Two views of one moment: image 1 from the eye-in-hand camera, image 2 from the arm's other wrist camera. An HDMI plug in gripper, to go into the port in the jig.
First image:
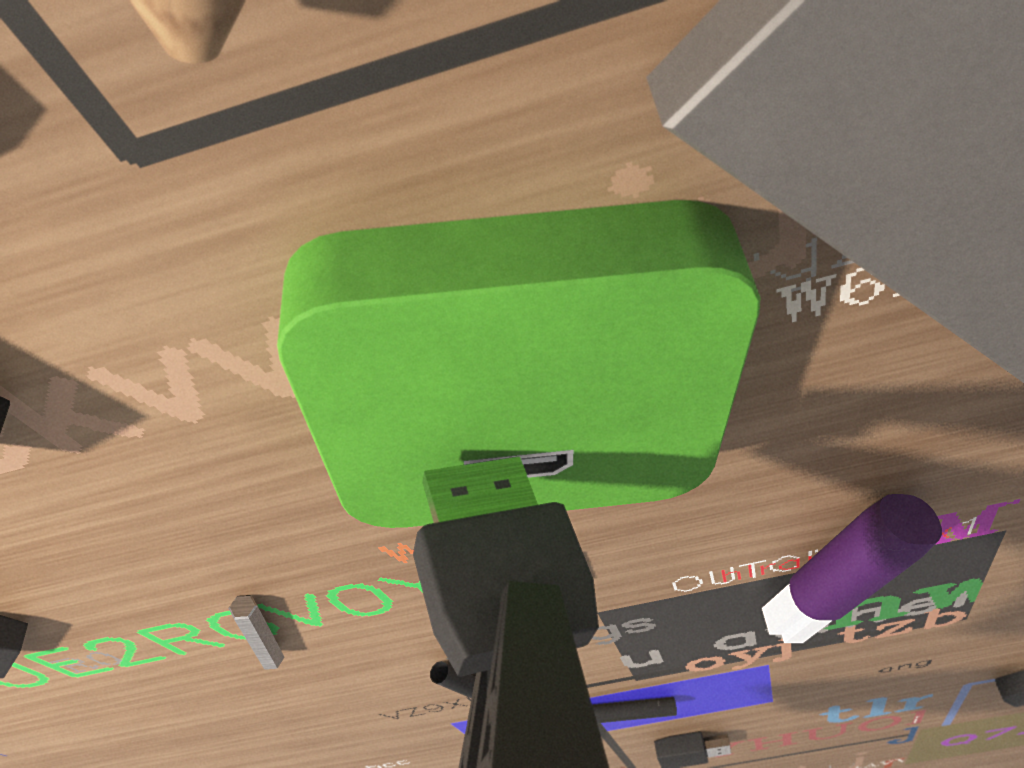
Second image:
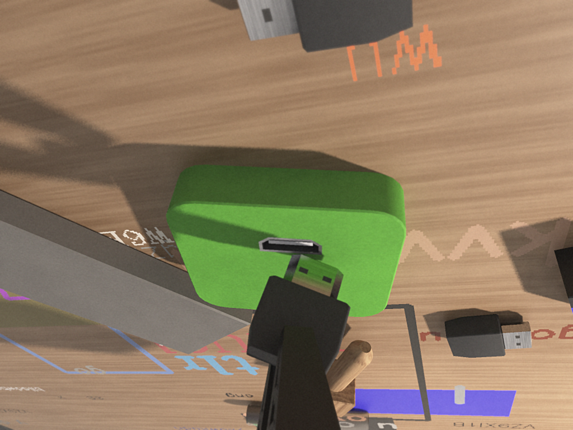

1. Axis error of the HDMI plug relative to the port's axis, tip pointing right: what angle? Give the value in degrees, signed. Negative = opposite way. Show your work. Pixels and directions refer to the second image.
Tip at (317, 265)
10 mm back along its center line: (306, 298)
If it were straight, that would be at (315, 300)
The difference has a component of 8.7 px left
At about 4.16 px/mm, that's 8.7 / 4.16 = 2.1 mm
Its back end leans asin(2.1 / 10) = 12° that way, so its tip points right
=> 12

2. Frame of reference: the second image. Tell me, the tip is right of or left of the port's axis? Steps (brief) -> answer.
Tip at (317, 265), port at (290, 245)
Gap along the axis ≈ 2.5 mm
Pushed straight in, it lands at (318, 256)
Its miss has a component of 28.9 px right
Scale that way ≈ 3.94 px/mm
Offset = 28.9 / 3.94 = 7.3 mm
=> right

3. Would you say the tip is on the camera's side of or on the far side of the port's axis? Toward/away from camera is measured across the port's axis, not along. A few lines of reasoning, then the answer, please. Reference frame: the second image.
The second image: tip at (317, 265), port at (290, 245)
The first image: tip at (470, 471), port at (519, 466)
Let g be the gap along the axis, d the offset away from the second image's camera, and s the offset to the right in the second image
s ≈ 7.3 mm
In the second image it looks 4.0 mm out along the axis: 0.83 g + 0.55 d - 0.02 s = 4.0
In the first image it looks -0.2 mm out along the axis: 0.85 g - 0.52 d - 0.05 s = -0.2
Solving: g = 2.5 mm, d = 3.8 mm
=> far side

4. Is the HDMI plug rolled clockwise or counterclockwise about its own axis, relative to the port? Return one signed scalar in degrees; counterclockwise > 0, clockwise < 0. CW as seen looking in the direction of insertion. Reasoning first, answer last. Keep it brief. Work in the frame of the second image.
Across its tip, its midline runs from (291, 255) to (343, 275)
Matched to the port, that would run from (291, 258) to (344, 271)
So it's rolled about 14° clockwise
=> -14
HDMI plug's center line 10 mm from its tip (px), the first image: (490, 532)
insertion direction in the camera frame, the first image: [-0.10, -0.79, 0.60]
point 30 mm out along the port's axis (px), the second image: (276, 362)
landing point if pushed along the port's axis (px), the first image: (469, 456)
